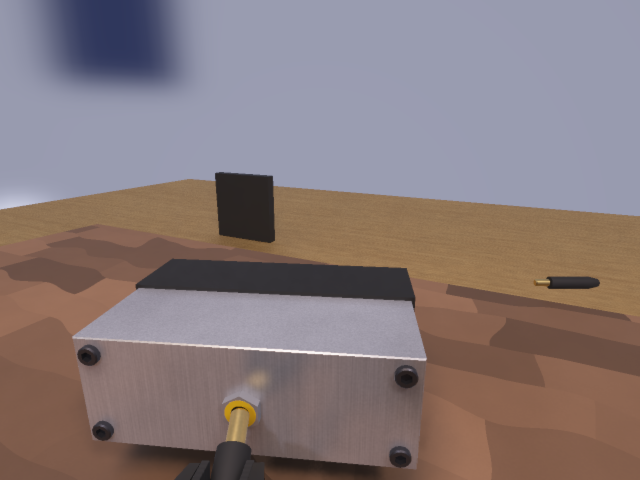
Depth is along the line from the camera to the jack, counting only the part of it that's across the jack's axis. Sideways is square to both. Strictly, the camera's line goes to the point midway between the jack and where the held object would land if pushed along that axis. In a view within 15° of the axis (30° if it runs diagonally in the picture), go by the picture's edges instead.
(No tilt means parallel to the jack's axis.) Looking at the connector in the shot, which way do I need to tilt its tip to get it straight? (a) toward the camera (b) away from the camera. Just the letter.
b
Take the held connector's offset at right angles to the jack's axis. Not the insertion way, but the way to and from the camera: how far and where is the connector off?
2.8 mm too close to the camera
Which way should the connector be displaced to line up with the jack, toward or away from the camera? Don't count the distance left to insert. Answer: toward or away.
away
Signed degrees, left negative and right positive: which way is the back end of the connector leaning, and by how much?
+13°
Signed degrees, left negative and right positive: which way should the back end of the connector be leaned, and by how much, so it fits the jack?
-13°
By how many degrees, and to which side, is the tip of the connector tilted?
13° to the left
